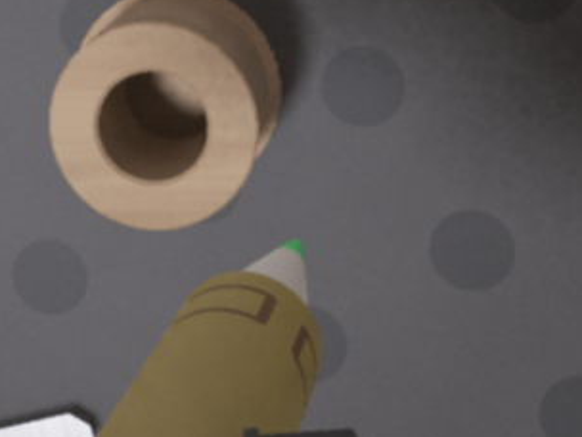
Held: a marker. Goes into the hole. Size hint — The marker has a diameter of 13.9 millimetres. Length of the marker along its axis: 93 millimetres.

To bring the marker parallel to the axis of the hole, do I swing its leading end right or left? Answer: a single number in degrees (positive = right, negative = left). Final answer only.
-7.3
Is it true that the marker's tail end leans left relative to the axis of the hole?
yes
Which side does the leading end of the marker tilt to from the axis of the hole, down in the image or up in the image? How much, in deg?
up, 0.8°
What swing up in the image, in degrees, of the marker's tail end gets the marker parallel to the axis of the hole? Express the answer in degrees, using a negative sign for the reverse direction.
0.8
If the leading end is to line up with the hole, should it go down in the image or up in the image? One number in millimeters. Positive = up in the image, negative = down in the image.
2.6
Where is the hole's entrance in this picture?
(151, 127)
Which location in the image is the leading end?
(296, 245)
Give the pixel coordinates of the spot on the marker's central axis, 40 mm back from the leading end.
(221, 397)
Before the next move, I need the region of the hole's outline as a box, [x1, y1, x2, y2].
[97, 72, 207, 181]
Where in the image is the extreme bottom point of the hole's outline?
(151, 182)
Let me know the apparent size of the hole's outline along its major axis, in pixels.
113 px
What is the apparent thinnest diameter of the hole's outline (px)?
107 px
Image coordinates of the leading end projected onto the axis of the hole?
(99, 211)
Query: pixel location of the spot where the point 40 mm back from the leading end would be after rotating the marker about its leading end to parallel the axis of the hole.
(280, 398)
